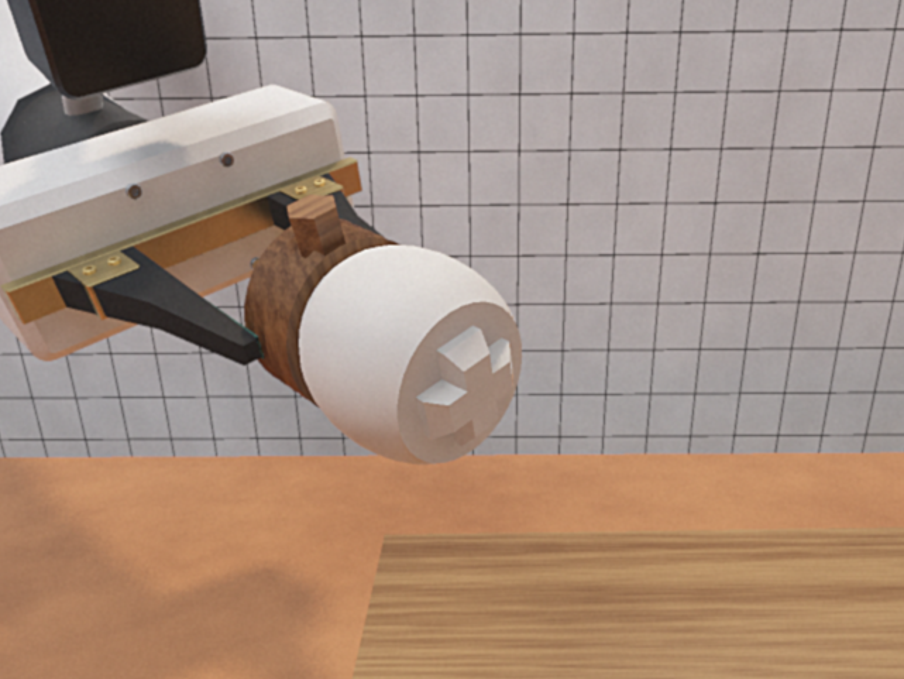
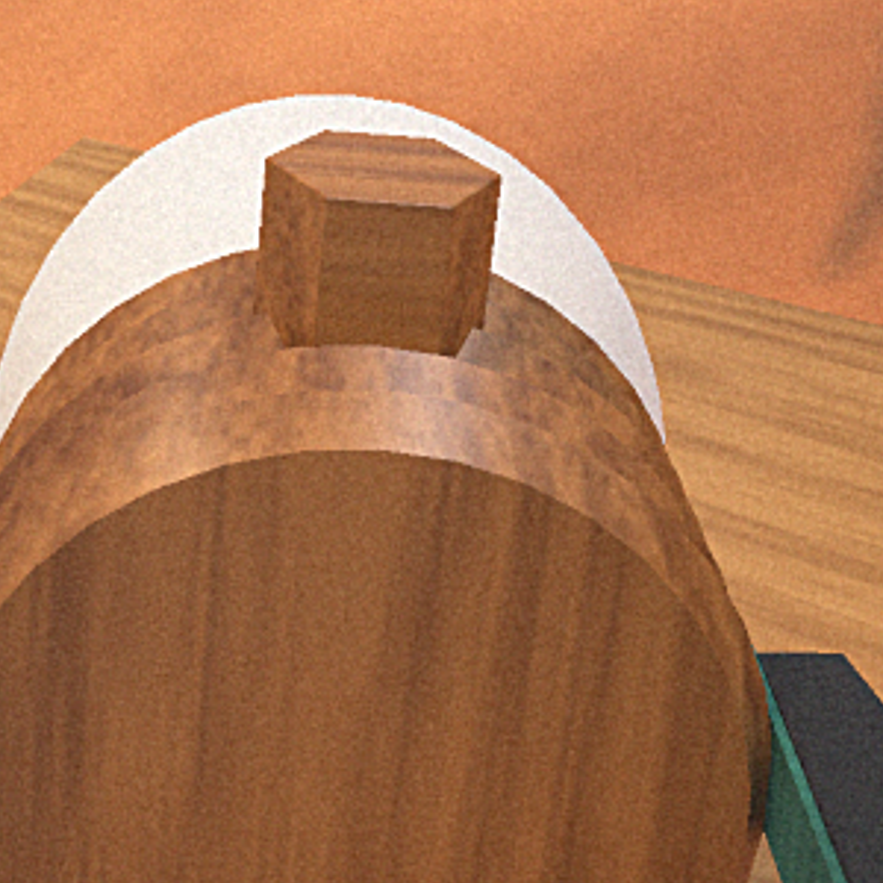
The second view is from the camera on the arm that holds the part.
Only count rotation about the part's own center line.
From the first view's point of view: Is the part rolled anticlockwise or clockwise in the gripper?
Anticlockwise
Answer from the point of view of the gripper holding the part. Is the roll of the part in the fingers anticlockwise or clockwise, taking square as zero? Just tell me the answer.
Clockwise
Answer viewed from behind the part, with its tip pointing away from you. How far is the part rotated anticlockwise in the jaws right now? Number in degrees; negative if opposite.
-4.6
